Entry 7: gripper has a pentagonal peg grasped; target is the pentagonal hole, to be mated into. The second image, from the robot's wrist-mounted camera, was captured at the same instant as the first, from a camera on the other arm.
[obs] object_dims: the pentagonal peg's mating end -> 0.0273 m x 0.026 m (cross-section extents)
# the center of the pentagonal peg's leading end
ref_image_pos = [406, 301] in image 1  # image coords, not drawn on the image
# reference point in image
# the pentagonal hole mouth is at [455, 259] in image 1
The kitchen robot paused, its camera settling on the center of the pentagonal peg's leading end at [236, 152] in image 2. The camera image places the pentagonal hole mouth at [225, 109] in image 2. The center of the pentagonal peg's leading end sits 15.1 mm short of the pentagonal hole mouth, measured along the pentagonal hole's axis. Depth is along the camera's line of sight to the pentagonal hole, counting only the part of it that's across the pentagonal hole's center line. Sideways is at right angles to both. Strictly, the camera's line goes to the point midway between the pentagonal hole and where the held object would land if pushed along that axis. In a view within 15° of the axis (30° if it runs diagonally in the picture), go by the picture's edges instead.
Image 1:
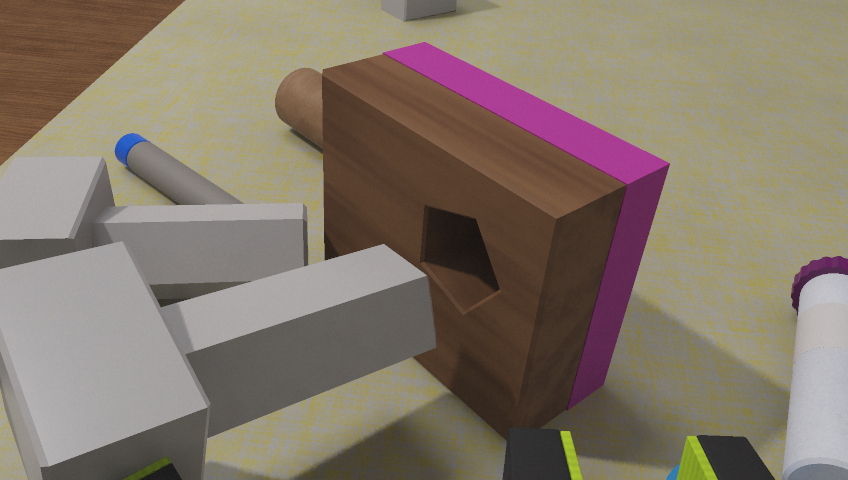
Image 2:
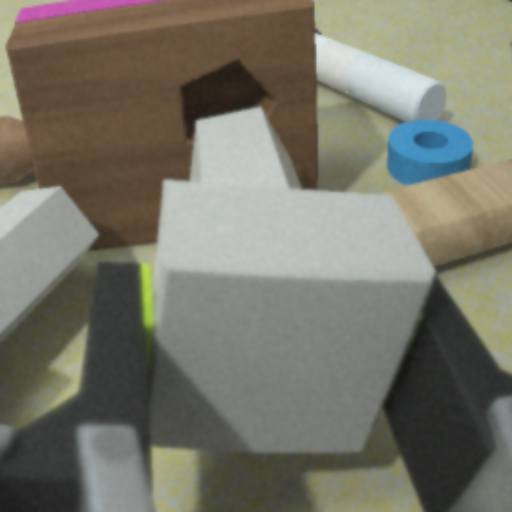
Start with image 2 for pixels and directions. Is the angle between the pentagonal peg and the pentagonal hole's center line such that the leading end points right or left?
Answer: right
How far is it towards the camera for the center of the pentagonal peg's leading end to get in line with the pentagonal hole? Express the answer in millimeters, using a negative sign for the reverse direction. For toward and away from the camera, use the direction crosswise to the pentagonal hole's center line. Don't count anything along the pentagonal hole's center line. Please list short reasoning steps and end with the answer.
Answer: Image 2: leading end at [236, 152], pentagonal hole at [225, 109]
Image 1: leading end at [406, 301], pentagonal hole at [455, 259]
Let g be the gap along the axis, d the offset away from image 2's camera, and s the offset to the right in image 2
s ≈ -1.3 mm
In image 2 it looks 11.7 mm out along the axis: 0.45 g + 0.89 d + 0.01 s = 11.7
In image 1 it looks 14.7 mm out along the axis: 0.81 g + 0.32 d - 0.48 s = 14.7
Solving: g = 15.2 mm, d = 5.5 mm
Final answer: 5.5
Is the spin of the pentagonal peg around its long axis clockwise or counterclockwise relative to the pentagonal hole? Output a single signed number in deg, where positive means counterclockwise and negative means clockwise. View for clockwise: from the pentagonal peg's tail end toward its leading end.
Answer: -12
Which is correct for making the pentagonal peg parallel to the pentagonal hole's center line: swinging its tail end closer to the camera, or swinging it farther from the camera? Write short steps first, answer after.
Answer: If it were straight, the pentagonal peg would be seen about 31° from end-on
It's seen about 25° from end-on
Its tail end leans 31 - 25 = 6° closer to the camera, so its leading end points farther from the camera
Final answer: farther
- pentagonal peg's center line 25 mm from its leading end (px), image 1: [312, 333]
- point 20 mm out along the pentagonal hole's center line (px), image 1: [390, 290]
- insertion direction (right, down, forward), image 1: [0.76, -0.34, 0.56]
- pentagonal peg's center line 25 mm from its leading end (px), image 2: [246, 198]
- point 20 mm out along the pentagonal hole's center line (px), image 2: [238, 142]
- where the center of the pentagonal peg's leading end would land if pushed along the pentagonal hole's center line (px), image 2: [227, 126]
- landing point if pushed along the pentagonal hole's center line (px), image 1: [453, 277]
